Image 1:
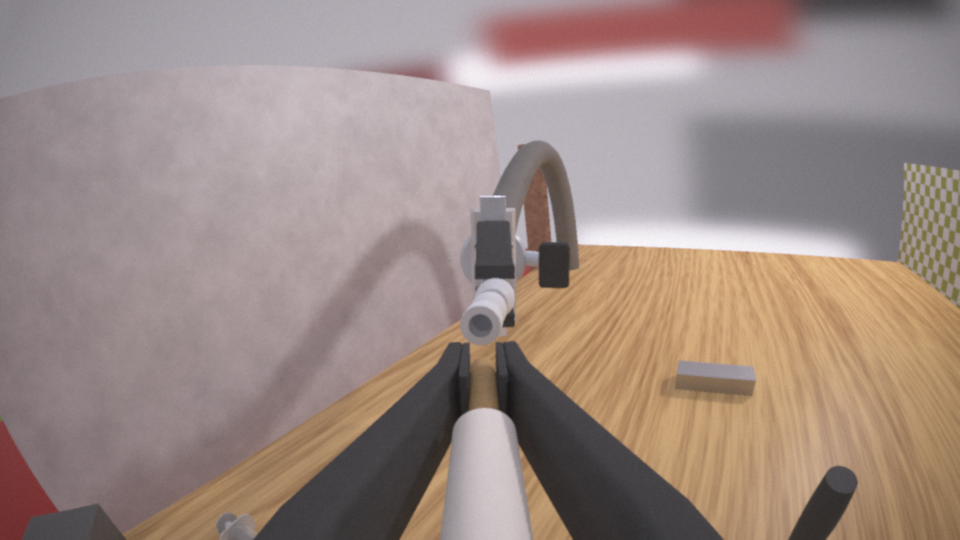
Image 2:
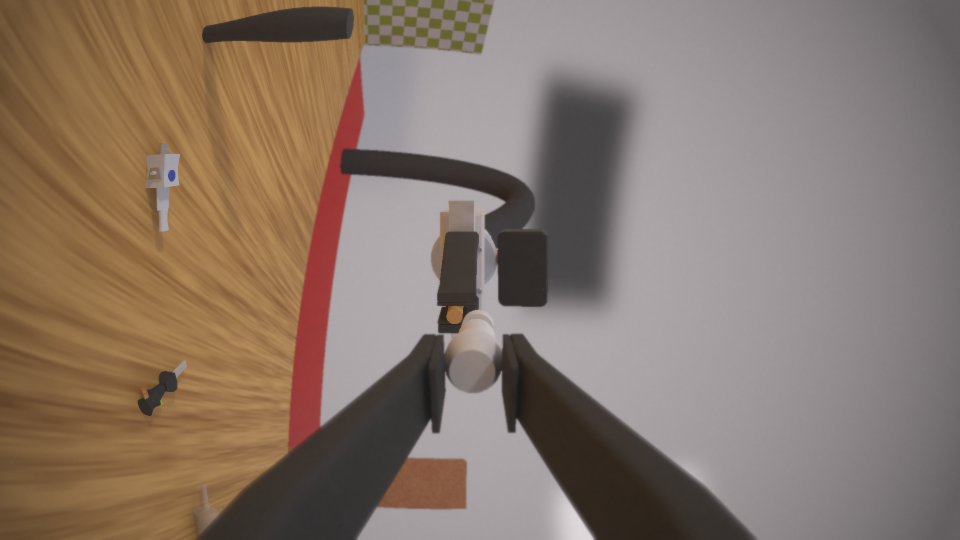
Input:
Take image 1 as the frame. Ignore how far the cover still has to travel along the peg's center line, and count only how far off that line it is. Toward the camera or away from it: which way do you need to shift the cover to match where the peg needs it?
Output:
Away
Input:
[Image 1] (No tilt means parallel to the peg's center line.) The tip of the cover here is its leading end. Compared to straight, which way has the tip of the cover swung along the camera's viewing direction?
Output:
Toward the camera
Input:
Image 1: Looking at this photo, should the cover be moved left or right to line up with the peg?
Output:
It should be moved right.
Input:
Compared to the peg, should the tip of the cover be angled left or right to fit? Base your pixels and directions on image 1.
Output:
Right.
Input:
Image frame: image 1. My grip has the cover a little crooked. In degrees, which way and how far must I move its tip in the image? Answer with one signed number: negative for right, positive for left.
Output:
-8°
